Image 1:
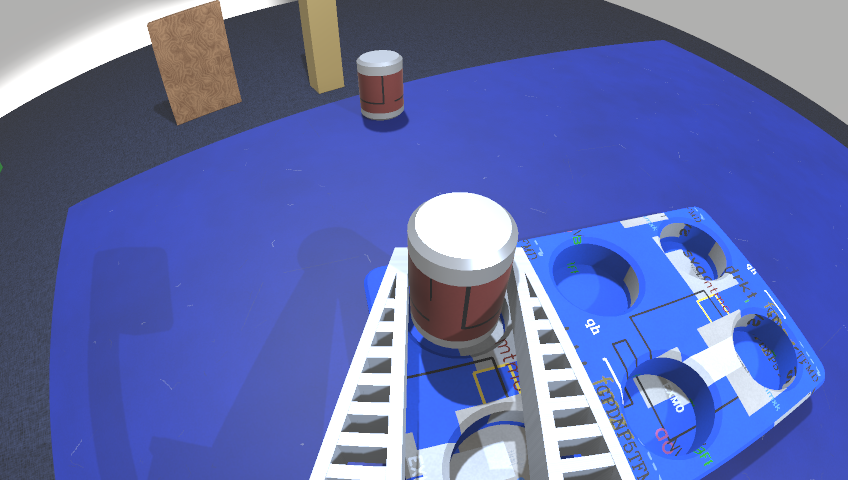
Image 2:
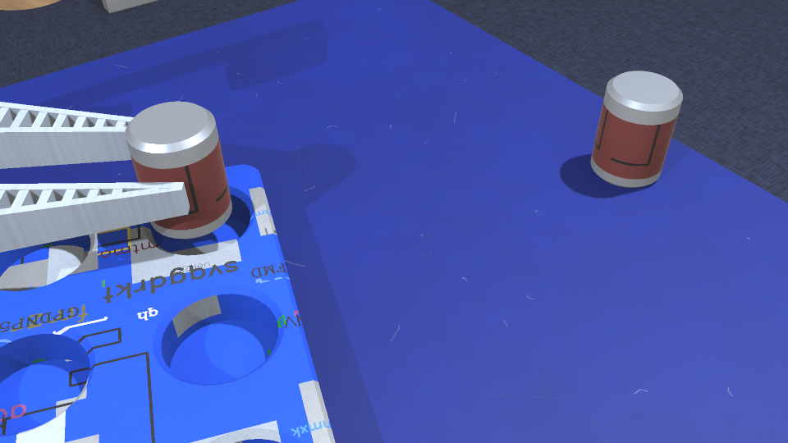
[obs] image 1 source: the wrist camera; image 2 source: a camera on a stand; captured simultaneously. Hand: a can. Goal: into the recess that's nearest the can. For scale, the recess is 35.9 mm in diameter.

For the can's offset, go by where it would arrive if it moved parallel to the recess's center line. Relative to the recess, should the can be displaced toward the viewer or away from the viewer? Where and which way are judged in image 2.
Toward the viewer
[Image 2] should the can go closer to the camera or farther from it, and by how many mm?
closer to the camera, 2 mm
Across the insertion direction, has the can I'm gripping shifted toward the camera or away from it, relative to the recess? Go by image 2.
It has shifted away from the camera.
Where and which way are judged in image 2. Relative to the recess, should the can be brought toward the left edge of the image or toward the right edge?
It should be brought toward the right edge.
